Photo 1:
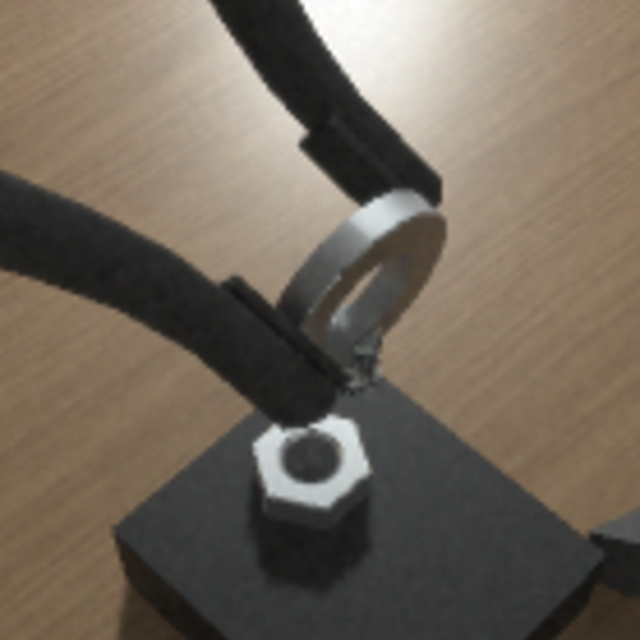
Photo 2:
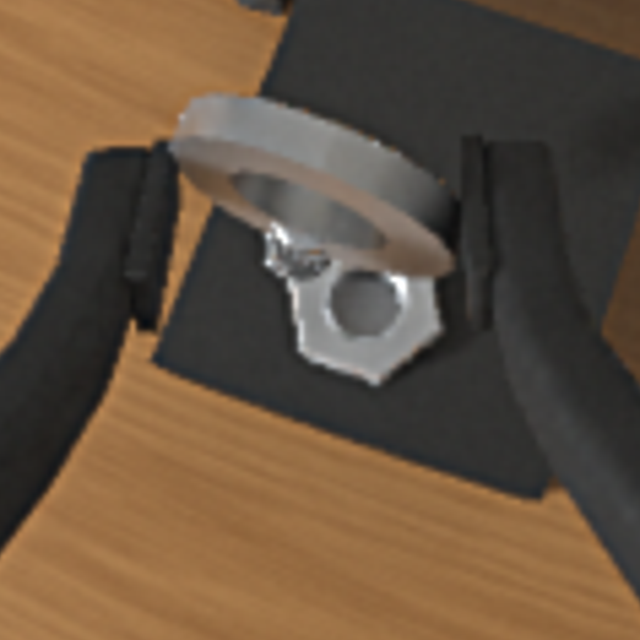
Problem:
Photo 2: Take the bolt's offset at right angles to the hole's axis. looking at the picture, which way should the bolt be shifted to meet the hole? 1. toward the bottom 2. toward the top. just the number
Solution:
1
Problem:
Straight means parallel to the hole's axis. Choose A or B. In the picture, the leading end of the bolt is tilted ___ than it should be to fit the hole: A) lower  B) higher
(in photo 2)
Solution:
A
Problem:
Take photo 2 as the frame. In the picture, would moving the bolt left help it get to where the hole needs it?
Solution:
No
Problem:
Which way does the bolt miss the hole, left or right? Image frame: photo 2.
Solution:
left
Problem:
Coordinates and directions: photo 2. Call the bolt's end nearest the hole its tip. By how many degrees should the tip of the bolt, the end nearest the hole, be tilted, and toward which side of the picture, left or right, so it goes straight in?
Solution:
7° to the right
